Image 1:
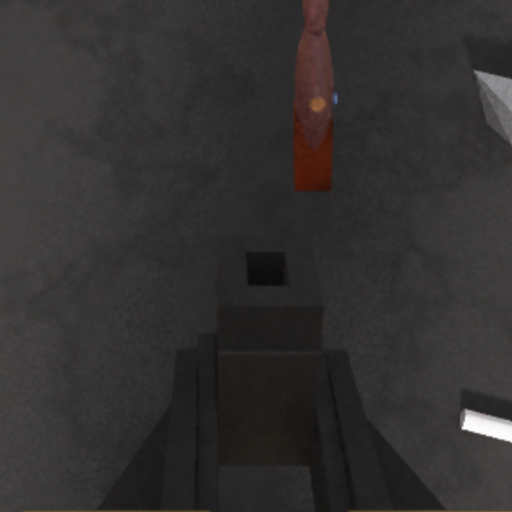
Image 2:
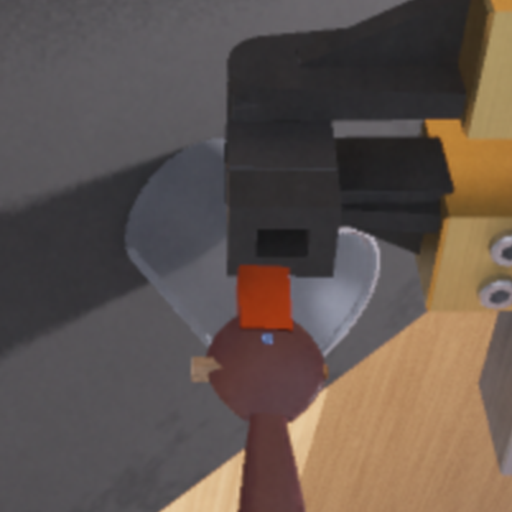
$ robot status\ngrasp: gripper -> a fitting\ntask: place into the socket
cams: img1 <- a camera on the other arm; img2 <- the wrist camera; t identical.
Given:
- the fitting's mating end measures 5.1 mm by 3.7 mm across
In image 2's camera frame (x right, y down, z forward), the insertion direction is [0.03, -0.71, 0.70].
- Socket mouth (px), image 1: [266, 268]
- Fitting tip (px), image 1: [311, 179]
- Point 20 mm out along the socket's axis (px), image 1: [273, 104]
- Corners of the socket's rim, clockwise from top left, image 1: [245, 252], [284, 252], [289, 285], [247, 285]
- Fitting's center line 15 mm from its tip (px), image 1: [314, 50]
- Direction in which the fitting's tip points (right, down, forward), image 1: [0.04, 0.90, 0.43]
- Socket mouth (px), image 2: [282, 243]
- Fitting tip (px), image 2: [261, 277]
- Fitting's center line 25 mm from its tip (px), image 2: [270, 489]
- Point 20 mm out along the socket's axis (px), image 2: [290, 384]
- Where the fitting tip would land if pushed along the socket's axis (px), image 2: [259, 212]
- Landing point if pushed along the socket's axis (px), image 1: [306, 252]
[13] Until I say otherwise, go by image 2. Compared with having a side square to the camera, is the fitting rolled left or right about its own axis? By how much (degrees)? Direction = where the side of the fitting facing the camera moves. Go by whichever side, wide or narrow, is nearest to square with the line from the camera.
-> Right, 8.0°
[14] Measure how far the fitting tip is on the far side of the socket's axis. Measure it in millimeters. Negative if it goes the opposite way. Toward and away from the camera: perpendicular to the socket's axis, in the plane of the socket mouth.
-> -4.9
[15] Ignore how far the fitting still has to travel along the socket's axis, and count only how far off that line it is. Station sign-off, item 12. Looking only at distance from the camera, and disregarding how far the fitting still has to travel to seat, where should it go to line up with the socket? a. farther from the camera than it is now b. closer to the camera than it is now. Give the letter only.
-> a
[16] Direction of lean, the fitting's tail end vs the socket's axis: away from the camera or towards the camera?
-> Away
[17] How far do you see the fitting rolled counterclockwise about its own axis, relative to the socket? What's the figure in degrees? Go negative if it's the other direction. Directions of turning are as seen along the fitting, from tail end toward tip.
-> -3.8
